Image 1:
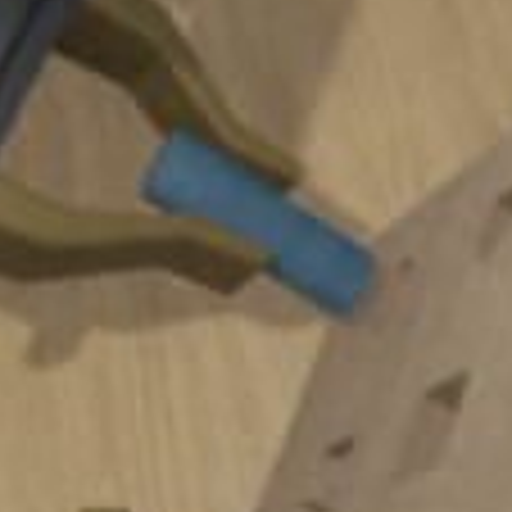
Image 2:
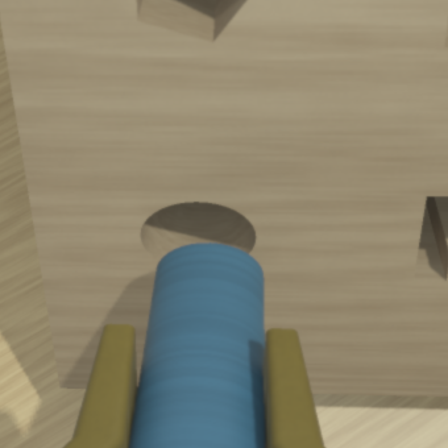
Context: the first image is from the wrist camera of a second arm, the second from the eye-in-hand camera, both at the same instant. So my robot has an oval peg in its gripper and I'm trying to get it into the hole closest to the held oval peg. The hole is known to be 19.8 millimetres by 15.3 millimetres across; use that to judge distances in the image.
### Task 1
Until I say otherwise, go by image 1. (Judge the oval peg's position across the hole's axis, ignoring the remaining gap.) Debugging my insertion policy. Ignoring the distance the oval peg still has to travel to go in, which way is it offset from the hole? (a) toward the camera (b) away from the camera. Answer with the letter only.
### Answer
a
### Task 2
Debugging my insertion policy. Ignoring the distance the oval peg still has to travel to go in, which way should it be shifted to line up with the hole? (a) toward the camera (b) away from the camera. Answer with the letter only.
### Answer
b
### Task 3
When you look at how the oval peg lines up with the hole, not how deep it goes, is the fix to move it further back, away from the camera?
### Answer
Yes
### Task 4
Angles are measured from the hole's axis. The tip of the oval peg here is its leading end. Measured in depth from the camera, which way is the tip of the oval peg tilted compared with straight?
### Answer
Away from the camera
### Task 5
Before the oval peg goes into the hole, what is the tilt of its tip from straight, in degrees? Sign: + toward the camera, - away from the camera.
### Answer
-4°
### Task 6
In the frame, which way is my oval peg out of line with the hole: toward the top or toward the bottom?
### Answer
bottom
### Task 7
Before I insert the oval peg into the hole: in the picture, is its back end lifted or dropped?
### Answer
Lifted
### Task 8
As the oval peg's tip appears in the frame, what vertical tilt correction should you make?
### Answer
Tip tilted up
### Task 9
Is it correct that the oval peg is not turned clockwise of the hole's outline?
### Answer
No
